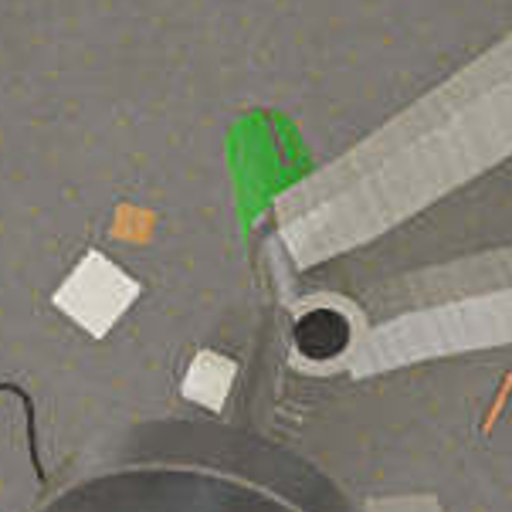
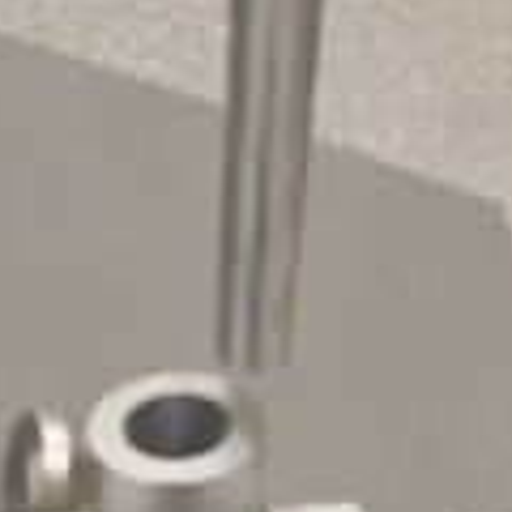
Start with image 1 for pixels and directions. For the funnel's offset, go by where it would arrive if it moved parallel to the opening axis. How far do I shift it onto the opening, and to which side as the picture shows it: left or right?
7.7 mm to the right
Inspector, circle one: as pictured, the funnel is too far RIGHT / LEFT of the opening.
Left
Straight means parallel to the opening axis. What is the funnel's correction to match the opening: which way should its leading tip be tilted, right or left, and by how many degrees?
Left, 13 degrees
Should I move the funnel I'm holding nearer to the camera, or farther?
I should move it farther.
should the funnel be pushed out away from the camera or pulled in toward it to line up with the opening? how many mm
pushed out away from the camera, 6.6 mm
